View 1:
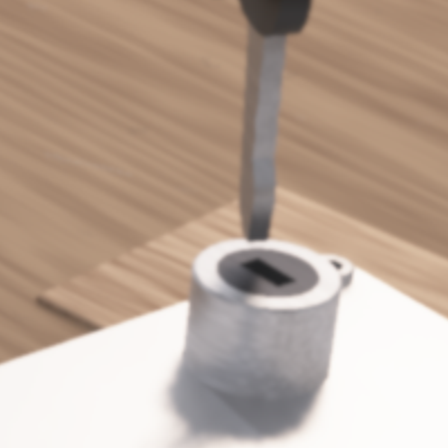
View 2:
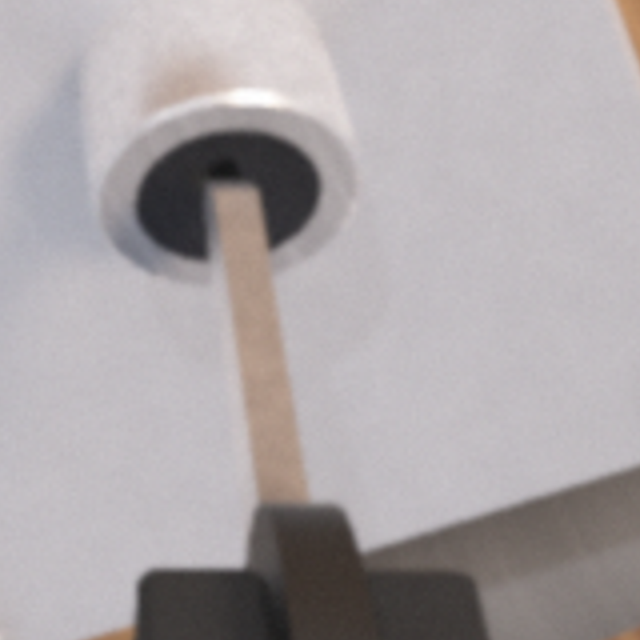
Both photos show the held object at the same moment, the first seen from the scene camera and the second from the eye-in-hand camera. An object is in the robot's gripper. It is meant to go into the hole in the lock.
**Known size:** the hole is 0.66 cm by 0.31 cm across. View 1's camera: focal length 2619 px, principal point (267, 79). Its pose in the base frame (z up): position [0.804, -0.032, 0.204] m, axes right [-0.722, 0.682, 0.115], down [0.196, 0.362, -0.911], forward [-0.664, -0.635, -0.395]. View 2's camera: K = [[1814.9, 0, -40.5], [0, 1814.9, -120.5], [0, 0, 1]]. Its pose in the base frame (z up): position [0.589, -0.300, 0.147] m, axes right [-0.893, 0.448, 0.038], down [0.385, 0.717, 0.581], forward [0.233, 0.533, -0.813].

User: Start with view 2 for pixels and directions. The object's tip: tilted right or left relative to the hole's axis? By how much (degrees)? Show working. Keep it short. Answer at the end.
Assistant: Tip at (226, 192)
30 mm back along its center line: (291, 622)
If it were straight, that would be at (323, 635)
The difference has a component of 29.0 px left
At about 20.67 px/mm, that's 29.0 / 20.67 = 1.4 mm
Its back end leans asin(1.4 / 30) = 3° that way, so its tip points right
So: Right, 3°

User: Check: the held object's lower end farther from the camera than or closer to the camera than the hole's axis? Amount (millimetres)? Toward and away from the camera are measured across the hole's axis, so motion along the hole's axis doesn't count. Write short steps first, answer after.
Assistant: View 2: tip at (226, 192), hole at (228, 197)
View 1: tip at (255, 238), hole at (267, 272)
Let g be the gap along the axis, d the offset away from view 2's camera, and s the offset to the right in view 2
s ≈ 0.0 mm
In view 2 it looks -0.3 mm out along the axis: 0.73 g + 0.69 d = -0.3
In view 1 it looks 3.7 mm out along the axis: 0.89 g - 0.38 d + 0.26 s = 3.7
Solving: g = 2.7 mm, d = -3.3 mm
So: Closer, 3.3 mm

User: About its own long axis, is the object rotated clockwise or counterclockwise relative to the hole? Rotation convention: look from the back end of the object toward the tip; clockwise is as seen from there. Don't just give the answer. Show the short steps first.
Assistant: Across its tip, its midline runs from (205, 192) to (247, 192)
Matched to the hole, that would run from (207, 199) to (246, 185)
So it's rolled about 26° clockwise
So: Clockwise

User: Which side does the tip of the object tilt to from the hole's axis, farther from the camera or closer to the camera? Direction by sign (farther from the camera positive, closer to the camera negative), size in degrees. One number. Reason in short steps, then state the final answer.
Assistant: If it were straight, the object would be seen about 46° from end-on
It's seen about 44° from end-on
Its back end leans 46 - 44 = 2° closer to the camera, so its tip points farther from the camera
So: 2
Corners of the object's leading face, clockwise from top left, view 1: (242, 236), (264, 234), (269, 241), (247, 243)
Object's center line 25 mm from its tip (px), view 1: (266, 37)
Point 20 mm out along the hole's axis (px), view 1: (288, 115)
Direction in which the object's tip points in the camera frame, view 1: [-0.05, 0.92, 0.38]
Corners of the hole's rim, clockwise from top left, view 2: (186, 173), (231, 156), (269, 221), (224, 237)
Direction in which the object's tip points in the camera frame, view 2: [0.02, -0.55, 0.83]
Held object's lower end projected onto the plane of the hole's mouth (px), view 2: (219, 161)
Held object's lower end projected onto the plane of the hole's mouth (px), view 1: (253, 259)
